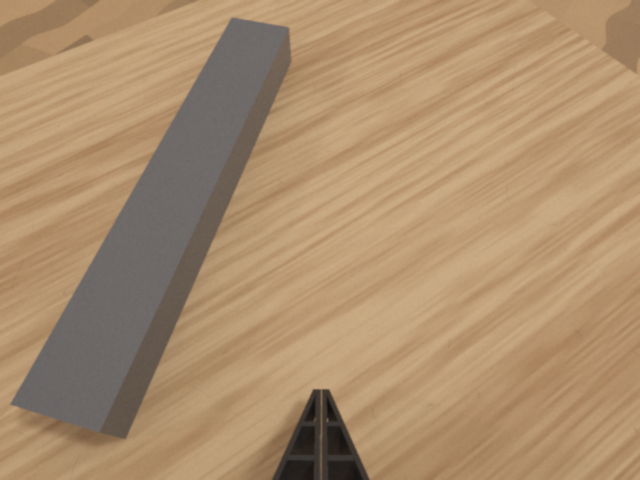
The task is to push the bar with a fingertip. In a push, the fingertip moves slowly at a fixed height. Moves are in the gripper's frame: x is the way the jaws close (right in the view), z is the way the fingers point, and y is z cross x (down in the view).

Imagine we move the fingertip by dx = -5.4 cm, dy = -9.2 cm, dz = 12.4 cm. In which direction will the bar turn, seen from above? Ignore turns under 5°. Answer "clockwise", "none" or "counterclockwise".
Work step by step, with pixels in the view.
The push goes from [321, 398] to [211, 69].
In the view, it goes mostly up.
The center of mass is at [189, 186].
The push's line passes right of the center of mass.
Pushing up, right of the center of mass, turns it counterclockwise.
Answer: counterclockwise
